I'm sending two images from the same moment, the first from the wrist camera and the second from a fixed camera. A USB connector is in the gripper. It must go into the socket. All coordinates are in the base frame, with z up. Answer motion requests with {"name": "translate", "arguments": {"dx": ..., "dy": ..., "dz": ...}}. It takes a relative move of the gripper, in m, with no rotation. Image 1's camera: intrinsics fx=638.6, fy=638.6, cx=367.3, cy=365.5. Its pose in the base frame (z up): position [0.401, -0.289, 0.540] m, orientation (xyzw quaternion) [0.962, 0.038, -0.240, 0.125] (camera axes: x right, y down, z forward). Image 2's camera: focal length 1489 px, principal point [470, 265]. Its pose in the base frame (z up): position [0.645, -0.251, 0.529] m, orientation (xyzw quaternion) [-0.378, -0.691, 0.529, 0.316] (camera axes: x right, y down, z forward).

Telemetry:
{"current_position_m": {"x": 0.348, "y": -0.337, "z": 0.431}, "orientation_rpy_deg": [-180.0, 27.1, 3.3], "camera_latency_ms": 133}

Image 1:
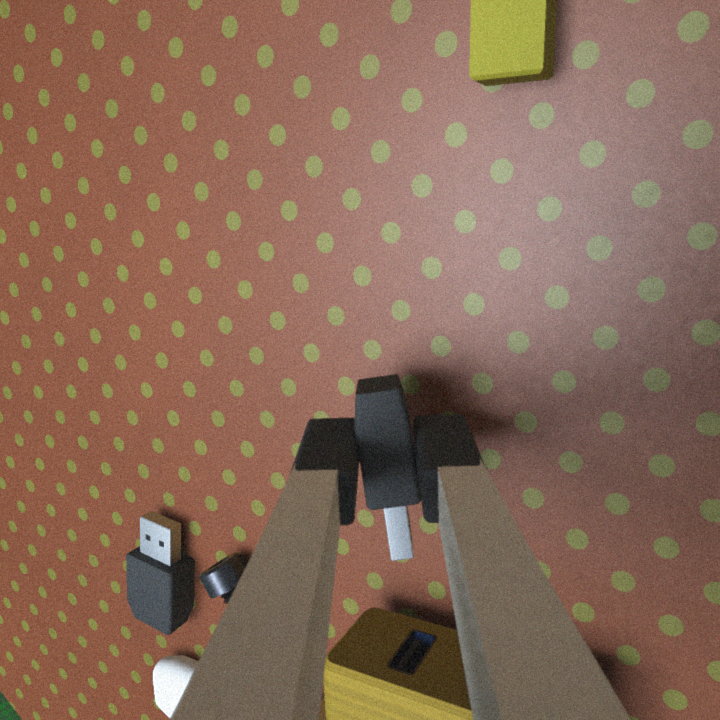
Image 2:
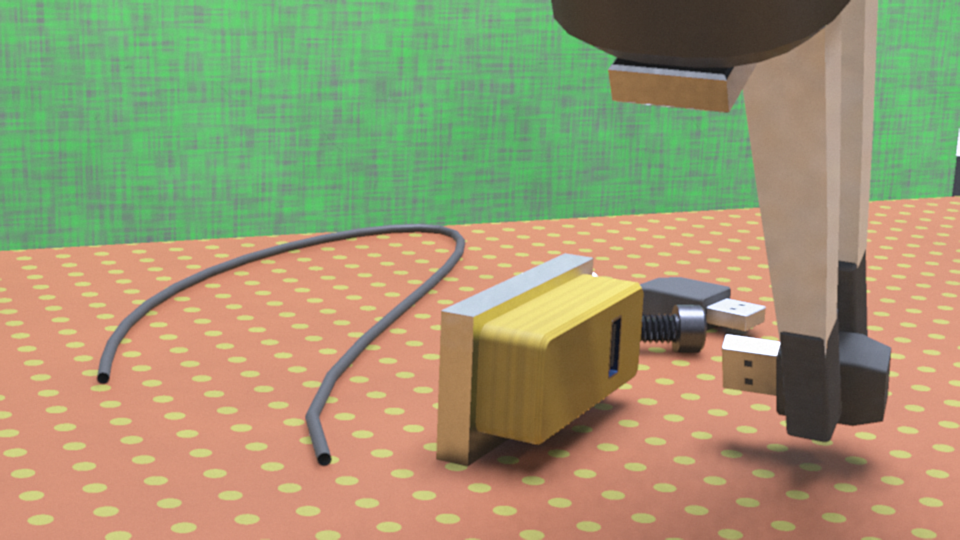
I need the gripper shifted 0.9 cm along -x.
{"name": "translate", "arguments": {"dx": -0.009, "dy": 0.000, "dz": 0.000}}
